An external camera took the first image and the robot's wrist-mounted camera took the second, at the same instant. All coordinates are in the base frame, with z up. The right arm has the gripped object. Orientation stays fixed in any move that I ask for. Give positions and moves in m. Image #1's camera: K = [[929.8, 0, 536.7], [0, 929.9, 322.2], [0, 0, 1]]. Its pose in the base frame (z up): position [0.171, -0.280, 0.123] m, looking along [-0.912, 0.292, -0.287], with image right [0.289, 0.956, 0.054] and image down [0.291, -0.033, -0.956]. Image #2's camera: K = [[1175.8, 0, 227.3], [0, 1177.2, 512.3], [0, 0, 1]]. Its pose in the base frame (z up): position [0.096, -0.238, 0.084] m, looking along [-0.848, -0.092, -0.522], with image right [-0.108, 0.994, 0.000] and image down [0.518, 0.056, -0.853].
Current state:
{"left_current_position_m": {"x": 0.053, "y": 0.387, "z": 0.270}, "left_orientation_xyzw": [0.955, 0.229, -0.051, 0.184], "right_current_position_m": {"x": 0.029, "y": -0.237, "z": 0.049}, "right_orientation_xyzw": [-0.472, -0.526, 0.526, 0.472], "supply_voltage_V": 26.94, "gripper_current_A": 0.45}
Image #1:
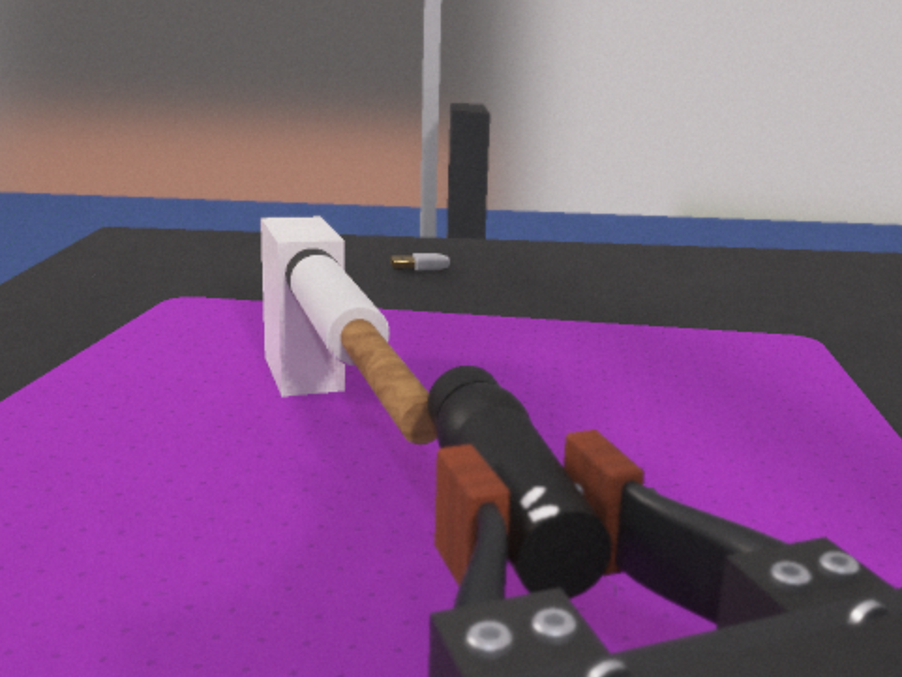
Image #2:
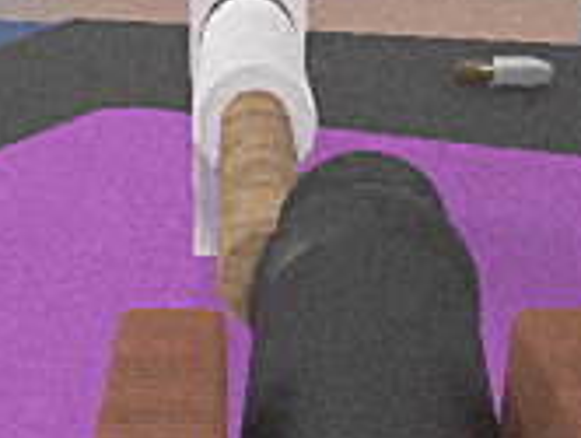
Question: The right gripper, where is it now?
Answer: {"x": 0.029, "y": -0.237, "z": 0.049}
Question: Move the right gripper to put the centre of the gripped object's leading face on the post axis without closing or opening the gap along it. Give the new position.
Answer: {"x": 0.030, "y": -0.246, "z": 0.044}
